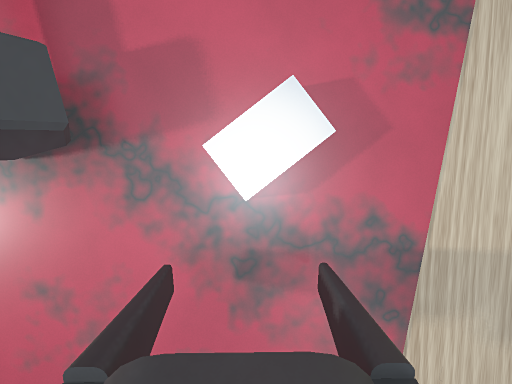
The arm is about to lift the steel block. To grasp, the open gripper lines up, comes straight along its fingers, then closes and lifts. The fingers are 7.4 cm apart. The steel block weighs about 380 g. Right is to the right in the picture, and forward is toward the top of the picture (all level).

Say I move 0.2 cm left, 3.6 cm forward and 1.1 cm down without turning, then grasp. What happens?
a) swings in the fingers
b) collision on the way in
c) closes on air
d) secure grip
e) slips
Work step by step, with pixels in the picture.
Open fingertips: (173, 206) and (310, 204)
Their height above the table: 1.2 cm
Way in: clear.
The fingers overlap it by 1.0 cm from their tips.
They meet a corner or a slope.
That's too steep for friction to hold.
Answer: e
